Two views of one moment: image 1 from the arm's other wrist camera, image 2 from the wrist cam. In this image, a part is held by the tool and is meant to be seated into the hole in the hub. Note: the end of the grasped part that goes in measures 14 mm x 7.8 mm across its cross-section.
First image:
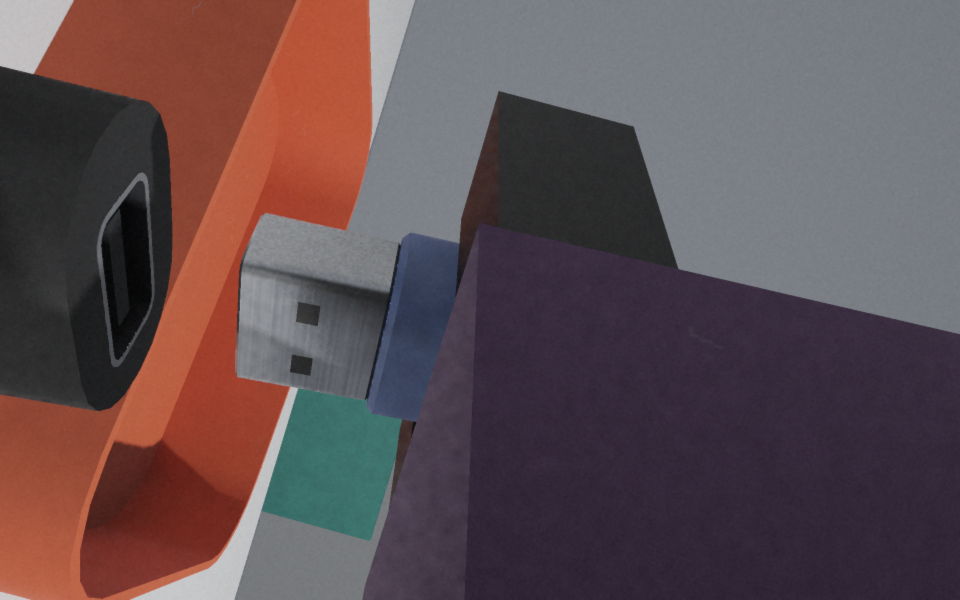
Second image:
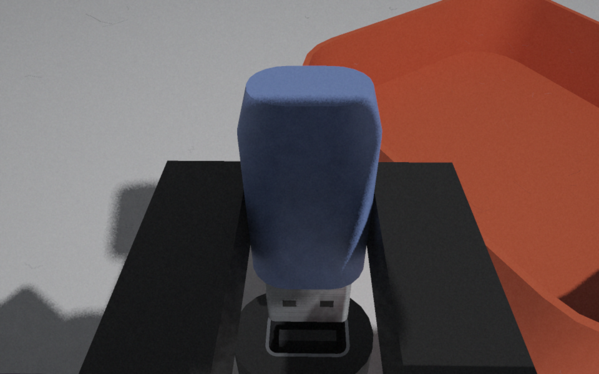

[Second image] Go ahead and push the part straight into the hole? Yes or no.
Yes. It's lined up and straight, so guide it straight in.
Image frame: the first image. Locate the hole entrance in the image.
[129, 272]
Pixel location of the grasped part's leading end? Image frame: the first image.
[248, 296]
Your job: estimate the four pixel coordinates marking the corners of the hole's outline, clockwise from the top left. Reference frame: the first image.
[143, 172], [152, 303], [115, 368], [98, 232]
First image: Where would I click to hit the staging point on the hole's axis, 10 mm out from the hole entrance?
[250, 297]
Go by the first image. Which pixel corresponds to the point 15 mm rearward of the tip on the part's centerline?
[418, 331]
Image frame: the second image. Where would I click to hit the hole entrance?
[307, 333]
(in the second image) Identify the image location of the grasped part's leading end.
[308, 303]
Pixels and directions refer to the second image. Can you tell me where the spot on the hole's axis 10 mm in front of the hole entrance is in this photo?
[307, 303]
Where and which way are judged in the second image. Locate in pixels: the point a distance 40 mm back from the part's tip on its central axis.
[309, 109]
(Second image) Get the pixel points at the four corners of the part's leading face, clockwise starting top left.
[270, 285], [345, 286], [348, 322], [267, 322]
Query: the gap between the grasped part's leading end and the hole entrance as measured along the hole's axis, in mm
10 mm
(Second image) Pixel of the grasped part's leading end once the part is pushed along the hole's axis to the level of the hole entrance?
[307, 332]
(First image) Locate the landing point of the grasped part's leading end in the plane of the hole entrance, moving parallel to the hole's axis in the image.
[129, 272]
